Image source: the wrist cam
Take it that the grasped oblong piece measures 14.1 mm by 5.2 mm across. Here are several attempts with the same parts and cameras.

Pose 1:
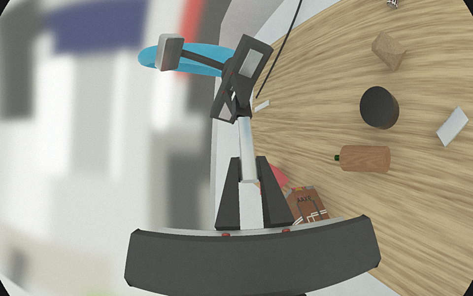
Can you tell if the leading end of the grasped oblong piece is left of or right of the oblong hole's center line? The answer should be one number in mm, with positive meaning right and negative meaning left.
+1.7

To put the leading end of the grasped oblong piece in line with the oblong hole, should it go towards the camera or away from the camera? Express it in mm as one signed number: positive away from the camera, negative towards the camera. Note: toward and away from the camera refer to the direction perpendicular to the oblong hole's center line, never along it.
+3.3

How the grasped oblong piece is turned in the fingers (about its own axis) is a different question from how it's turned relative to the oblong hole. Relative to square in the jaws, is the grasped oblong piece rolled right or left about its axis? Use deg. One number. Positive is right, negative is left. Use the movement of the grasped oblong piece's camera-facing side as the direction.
0

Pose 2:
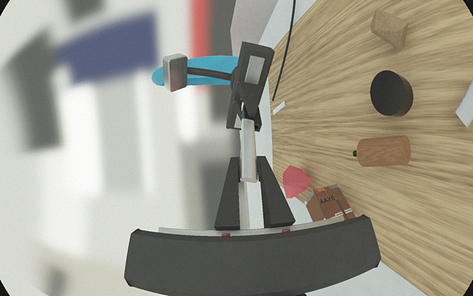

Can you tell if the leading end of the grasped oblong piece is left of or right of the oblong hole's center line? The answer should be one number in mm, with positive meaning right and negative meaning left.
-4.3

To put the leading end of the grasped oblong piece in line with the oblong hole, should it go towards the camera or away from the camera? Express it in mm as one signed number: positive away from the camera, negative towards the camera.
+8.9

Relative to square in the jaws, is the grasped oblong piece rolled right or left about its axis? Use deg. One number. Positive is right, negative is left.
+14
